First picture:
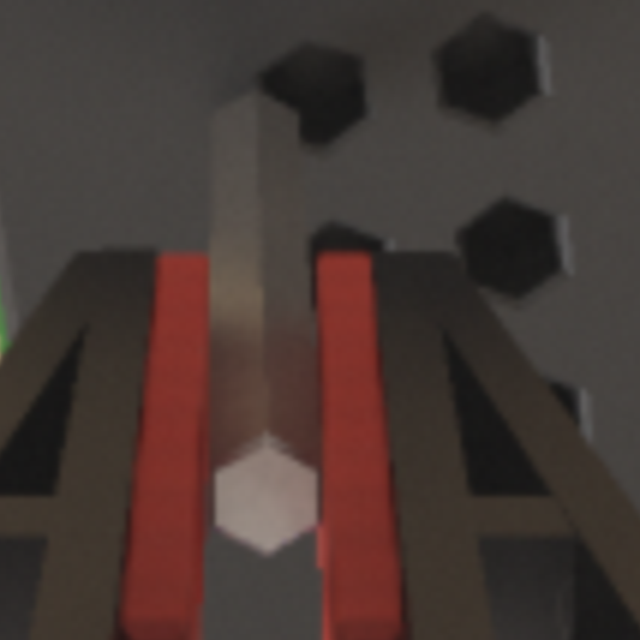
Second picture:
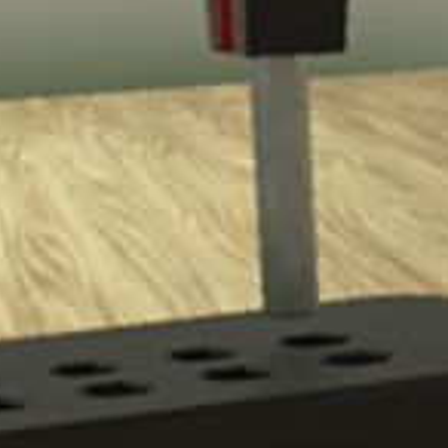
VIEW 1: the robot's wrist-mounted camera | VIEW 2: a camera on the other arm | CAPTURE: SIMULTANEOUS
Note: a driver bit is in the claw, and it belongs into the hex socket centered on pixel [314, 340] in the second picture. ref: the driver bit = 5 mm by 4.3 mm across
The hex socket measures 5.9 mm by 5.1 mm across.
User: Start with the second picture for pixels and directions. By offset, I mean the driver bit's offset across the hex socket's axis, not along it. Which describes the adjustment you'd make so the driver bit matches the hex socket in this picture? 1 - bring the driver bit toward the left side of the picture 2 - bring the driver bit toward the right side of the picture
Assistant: 2
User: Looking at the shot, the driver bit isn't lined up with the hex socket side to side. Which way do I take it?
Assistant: Right
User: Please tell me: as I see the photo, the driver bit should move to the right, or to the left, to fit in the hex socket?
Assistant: To the right
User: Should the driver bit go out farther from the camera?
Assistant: No
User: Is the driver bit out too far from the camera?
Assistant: Yes
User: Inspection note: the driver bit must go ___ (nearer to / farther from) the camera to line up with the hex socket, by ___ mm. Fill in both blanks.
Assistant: Nearer to, 2.9 mm
